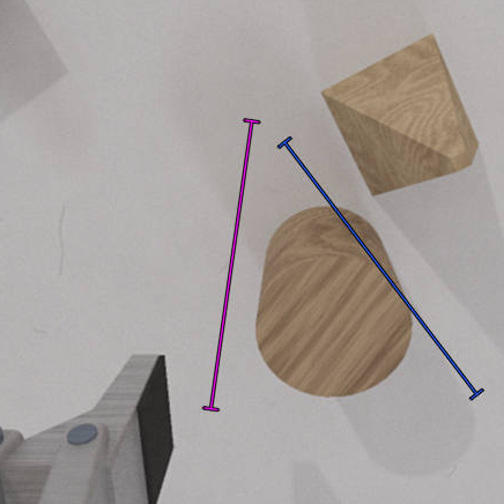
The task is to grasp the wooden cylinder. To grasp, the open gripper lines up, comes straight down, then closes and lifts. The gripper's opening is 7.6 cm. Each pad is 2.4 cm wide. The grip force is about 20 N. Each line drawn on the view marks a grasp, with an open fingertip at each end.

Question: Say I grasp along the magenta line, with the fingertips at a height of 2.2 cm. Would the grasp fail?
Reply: Yes.
